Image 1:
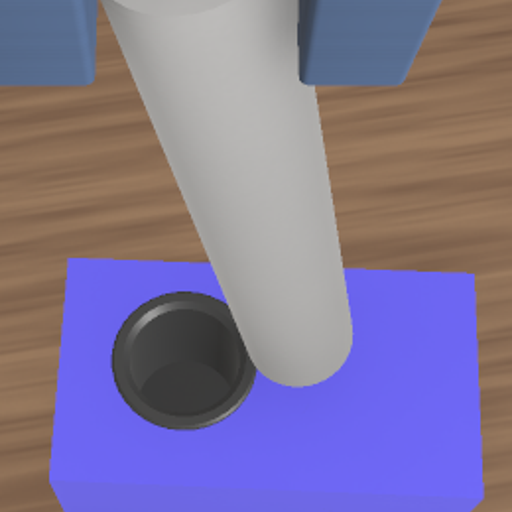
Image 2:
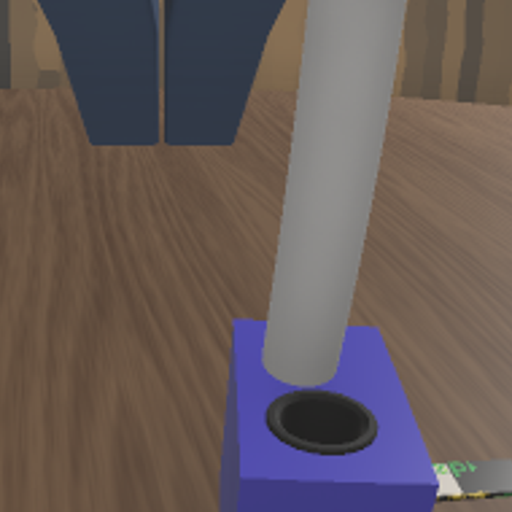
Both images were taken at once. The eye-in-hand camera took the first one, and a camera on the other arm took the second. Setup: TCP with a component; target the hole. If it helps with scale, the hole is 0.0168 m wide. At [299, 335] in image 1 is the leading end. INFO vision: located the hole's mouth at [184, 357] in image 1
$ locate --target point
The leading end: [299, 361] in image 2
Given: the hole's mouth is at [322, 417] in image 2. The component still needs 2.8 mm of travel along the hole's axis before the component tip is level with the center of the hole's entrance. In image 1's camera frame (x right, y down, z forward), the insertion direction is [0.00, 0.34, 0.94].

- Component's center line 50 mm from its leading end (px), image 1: [255, 181]
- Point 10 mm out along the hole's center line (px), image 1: [183, 334]
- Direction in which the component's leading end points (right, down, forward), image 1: [0.18, 0.33, 0.93]
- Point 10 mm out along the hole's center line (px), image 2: [329, 372]
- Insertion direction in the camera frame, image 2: [-0.03, 0.90, 0.44]
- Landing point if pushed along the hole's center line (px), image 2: [298, 373]
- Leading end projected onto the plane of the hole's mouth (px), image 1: [297, 342]
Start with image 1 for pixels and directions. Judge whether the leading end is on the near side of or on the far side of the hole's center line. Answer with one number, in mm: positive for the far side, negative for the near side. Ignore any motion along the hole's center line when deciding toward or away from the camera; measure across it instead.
4.3
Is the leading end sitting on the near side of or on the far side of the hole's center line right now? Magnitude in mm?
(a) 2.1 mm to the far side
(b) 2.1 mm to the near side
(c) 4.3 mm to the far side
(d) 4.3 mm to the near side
c
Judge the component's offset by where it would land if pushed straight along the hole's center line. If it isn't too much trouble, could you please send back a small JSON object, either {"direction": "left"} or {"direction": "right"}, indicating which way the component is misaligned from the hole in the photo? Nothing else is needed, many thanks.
{"direction": "right"}
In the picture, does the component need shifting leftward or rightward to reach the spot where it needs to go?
It needs shifting leftward.
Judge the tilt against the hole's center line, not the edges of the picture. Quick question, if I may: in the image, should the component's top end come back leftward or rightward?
It should come back 10° rightward.
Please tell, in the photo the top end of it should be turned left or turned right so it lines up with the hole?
right
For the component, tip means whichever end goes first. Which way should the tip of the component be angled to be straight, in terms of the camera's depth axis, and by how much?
Toward the camera, 2°
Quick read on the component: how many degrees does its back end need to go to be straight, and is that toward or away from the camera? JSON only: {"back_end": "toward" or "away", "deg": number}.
{"back_end": "away", "deg": 2}
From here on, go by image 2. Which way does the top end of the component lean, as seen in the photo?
Right
